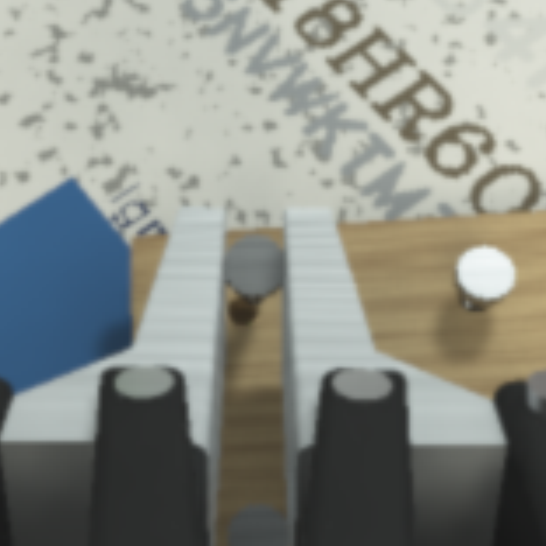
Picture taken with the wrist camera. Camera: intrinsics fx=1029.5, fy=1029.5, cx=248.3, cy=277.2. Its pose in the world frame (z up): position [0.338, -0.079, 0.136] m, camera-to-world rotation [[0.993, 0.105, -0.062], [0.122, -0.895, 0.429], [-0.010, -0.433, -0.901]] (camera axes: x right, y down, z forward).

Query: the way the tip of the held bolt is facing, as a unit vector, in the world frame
[-0.03, 0.23, -0.97]
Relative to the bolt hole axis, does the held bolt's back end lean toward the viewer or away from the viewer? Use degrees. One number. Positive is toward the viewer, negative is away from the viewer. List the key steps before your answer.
If it were straight, the held bolt would be seen about 25° from end-on
It's seen about 11° from end-on
Its back end leans 25 - 11 = 14° toward the viewer, so its tip points away from the viewer
Answer: 14
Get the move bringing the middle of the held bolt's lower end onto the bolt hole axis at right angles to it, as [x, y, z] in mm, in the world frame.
[-1.5, -0.9, 0.0]
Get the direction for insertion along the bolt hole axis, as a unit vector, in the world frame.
[0.00, 0.00, -1.00]
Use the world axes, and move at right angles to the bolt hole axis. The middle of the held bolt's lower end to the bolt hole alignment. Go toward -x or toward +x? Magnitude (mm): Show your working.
Move to the right ≈ -1.6 mm, along [0.99, 0.14, 0.00]
Move away from the viewer ≈ -0.7 mm, along [-0.14, 0.99, 0.00]
x: -1.6 × 0.99 + -0.7 × -0.14 = -1.5 mm
Answer: 1.5 mm -x
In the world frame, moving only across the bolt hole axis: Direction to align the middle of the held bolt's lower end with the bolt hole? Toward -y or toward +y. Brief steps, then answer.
Move to the right ≈ -1.6 mm, along [0.99, 0.14, 0.00]
Move away from the viewer ≈ -0.7 mm, along [-0.14, 0.99, 0.00]
y: -1.6 × 0.14 + -0.7 × 0.99 = -0.9 mm
Answer: -y
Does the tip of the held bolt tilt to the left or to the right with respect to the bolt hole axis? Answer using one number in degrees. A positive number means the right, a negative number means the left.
0
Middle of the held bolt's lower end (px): [254, 294]
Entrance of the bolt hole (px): [242, 310]
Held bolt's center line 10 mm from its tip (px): [255, 277]
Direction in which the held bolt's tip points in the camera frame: [0.00, 0.21, 0.98]
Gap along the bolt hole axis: 3.5 mm
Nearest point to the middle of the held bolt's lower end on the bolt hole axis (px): [242, 299]
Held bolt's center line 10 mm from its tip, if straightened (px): [254, 258]
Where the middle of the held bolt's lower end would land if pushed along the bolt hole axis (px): [254, 305]
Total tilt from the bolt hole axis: 13°
